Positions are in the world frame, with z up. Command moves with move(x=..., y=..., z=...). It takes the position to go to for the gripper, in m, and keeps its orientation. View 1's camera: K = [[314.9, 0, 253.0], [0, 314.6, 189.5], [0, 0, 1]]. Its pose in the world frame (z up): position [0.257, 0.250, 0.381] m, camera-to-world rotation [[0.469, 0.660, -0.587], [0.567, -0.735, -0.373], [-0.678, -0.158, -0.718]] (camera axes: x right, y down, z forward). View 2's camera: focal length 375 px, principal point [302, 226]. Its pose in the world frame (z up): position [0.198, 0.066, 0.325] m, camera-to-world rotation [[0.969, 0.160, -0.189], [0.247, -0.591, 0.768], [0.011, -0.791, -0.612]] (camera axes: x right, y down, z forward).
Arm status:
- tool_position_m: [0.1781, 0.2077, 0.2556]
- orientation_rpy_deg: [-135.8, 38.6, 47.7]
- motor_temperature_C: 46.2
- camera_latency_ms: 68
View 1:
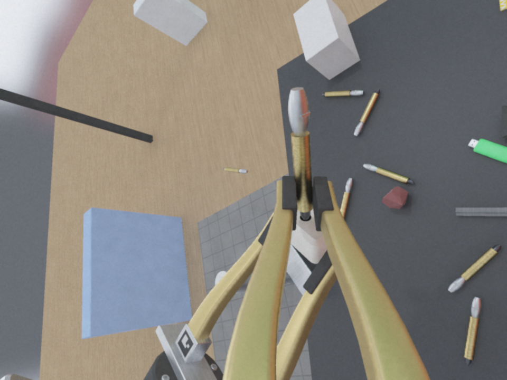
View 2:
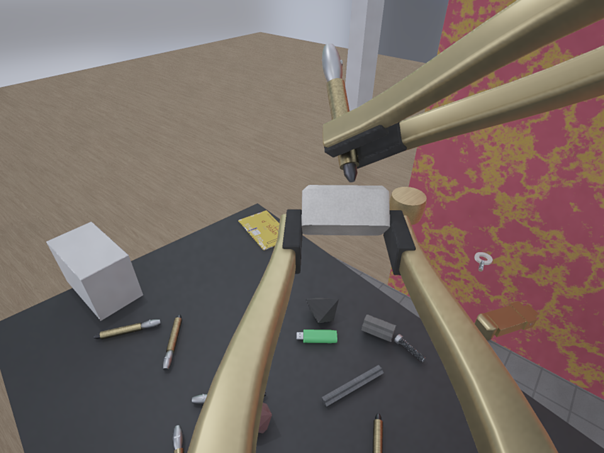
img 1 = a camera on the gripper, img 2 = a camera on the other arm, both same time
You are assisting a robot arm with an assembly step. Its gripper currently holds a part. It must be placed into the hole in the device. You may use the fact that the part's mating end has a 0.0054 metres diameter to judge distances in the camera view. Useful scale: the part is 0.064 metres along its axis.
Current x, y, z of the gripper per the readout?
[0.1781, 0.2077, 0.2556]
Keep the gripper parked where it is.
move(x=0.1781, y=0.2077, z=0.2556)
